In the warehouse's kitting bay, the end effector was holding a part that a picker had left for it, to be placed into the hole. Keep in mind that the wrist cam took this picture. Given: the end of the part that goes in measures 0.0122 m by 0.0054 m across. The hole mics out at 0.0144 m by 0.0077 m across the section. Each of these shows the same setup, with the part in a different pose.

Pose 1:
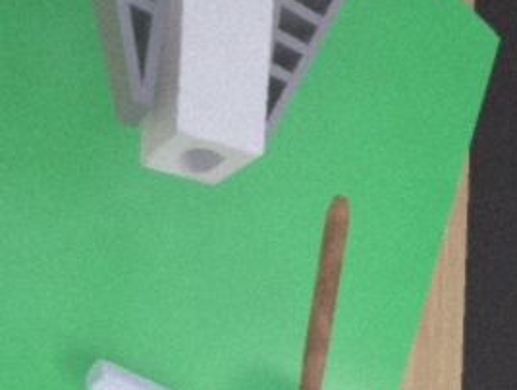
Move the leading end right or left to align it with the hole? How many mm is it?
left, 30 mm
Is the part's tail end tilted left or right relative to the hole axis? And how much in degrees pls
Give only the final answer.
left, 5°
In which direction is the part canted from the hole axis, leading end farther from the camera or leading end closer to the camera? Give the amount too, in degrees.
farther, 5°
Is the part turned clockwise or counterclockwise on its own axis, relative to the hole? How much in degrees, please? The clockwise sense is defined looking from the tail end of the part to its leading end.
counterclockwise, 30°
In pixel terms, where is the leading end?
x=339, y=202
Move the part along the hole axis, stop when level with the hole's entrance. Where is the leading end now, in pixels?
x=340, y=199

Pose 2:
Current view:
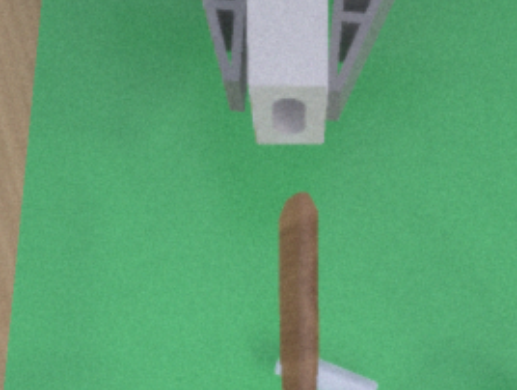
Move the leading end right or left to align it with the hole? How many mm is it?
left, 2 mm
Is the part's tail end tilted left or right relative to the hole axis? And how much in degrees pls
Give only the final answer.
0°
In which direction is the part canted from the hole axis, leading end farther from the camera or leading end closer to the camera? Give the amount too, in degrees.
closer, 1°
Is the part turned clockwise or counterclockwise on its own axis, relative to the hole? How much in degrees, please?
clockwise, 32°
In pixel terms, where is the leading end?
x=297, y=198
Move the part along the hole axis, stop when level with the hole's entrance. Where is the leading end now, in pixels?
x=297, y=117

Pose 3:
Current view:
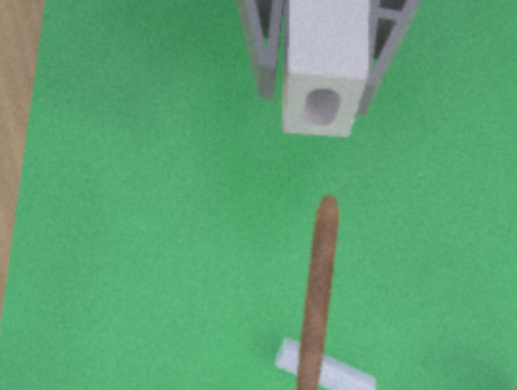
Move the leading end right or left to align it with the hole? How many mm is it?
left, 2 mm
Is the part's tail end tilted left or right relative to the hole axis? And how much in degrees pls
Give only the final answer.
left, 6°
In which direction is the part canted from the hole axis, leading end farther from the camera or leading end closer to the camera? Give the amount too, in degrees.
0°
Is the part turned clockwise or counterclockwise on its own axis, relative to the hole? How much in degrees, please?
counterclockwise, 3°
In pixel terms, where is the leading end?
x=328, y=202
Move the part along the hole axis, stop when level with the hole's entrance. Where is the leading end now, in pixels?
x=330, y=110

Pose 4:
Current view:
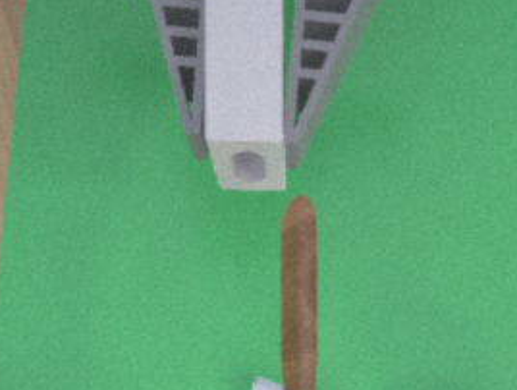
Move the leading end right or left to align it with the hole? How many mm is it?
left, 11 mm
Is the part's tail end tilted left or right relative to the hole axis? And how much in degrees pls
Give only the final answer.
0°
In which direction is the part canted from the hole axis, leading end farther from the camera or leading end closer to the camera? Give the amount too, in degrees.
0°
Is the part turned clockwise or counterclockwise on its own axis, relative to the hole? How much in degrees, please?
clockwise, 27°
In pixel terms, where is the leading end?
x=298, y=201
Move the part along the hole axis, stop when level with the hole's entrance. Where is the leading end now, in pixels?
x=297, y=162

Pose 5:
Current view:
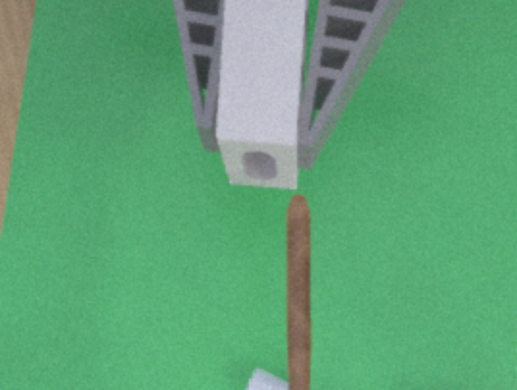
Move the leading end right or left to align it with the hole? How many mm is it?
left, 9 mm
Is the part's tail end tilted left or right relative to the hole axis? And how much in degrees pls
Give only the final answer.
right, 4°
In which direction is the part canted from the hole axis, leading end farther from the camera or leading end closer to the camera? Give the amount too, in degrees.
farther, 4°
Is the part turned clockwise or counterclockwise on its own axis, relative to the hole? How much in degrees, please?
0°
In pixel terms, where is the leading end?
x=298, y=201
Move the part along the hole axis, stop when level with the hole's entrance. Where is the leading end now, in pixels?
x=300, y=171

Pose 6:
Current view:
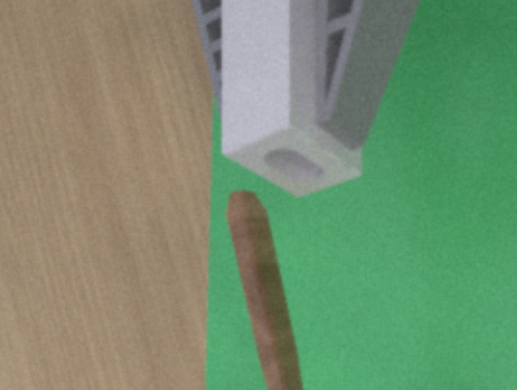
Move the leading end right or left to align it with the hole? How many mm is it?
right, 11 mm
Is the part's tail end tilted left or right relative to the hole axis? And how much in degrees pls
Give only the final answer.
right, 13°
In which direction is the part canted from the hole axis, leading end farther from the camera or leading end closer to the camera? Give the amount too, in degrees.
closer, 11°
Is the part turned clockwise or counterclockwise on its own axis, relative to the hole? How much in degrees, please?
clockwise, 11°
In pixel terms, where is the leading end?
x=242, y=193
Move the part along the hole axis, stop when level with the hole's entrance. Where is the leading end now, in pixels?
x=242, y=184

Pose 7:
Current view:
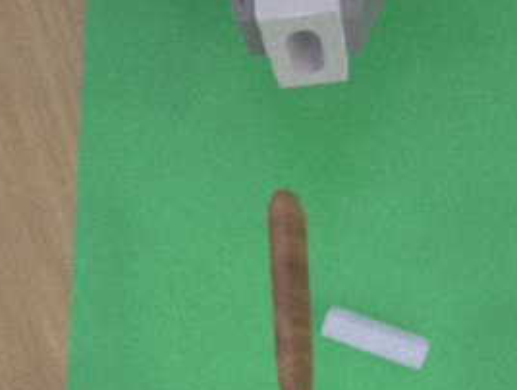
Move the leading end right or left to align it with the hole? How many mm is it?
right, 5 mm
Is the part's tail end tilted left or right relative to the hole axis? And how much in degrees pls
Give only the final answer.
right, 2°
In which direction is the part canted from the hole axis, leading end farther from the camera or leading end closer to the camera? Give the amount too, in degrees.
closer, 4°
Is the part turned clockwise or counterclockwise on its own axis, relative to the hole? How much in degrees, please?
counterclockwise, 19°
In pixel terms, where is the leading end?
x=285, y=193
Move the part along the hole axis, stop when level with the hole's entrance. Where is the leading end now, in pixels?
x=282, y=59

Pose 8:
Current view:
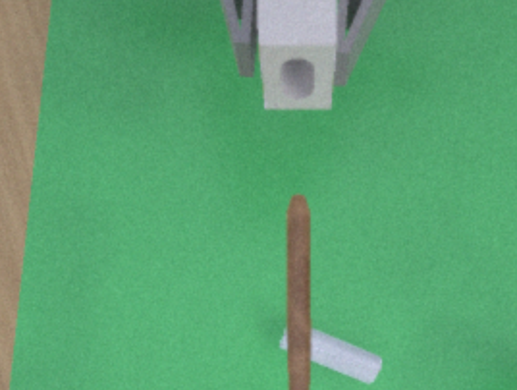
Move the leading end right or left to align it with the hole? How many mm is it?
0 mm
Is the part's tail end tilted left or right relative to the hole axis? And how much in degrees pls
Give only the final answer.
0°
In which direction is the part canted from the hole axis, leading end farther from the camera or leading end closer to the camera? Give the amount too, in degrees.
0°
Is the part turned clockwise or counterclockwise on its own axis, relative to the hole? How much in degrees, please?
0°
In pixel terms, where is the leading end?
x=298, y=201
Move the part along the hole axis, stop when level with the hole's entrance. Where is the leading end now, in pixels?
x=297, y=79
